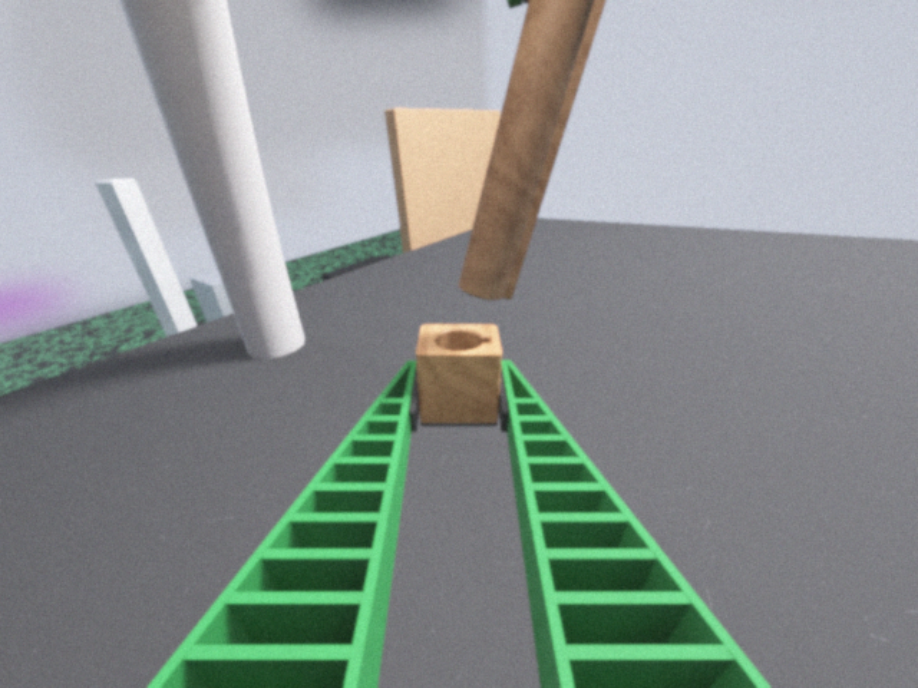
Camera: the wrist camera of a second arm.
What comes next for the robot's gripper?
Swing the held peg's back end 14° left and 3° towards the camera, pivoting on its tip. Shift the held peg 6.9 mm left and 3.0 mm towards the camera. Then push it straight in.
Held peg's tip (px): (480, 291)
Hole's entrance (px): (458, 338)
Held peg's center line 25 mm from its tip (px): (502, 212)
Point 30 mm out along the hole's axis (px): (458, 249)
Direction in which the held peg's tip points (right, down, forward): [-0.23, 0.88, 0.42]
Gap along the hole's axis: 15.6 mm
